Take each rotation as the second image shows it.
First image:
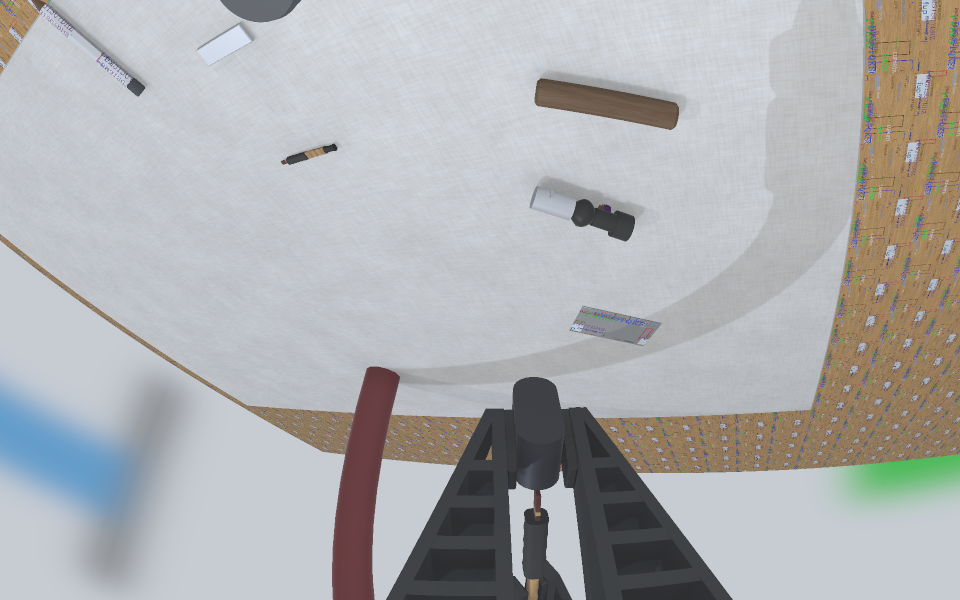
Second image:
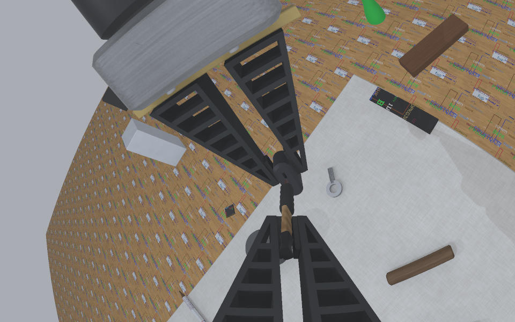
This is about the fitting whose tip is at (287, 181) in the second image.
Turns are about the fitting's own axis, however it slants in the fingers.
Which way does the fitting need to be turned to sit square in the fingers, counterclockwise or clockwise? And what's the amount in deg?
28° clockwise
